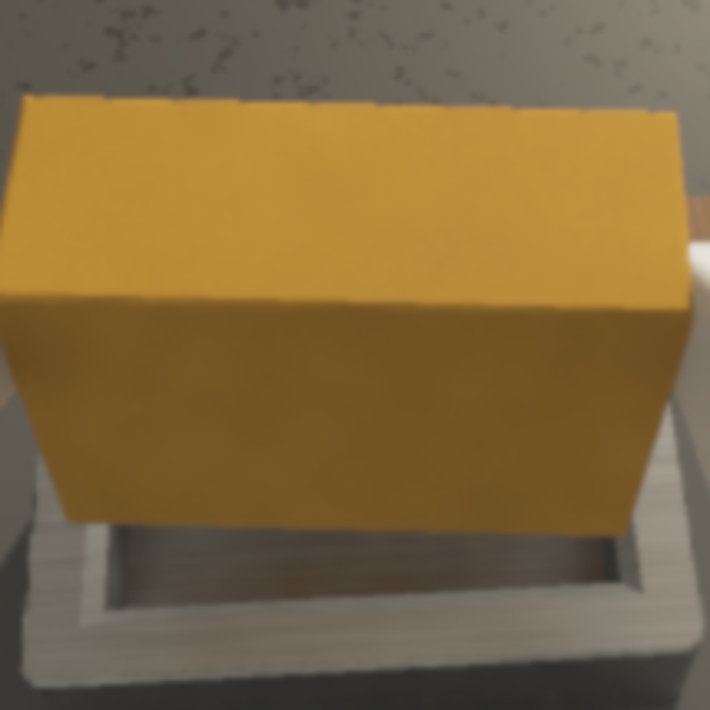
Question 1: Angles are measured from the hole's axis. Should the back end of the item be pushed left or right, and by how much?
Left, 2°

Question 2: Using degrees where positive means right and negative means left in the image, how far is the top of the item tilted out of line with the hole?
2°

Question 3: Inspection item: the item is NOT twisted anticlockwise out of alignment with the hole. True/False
True

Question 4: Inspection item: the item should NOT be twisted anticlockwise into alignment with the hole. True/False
False
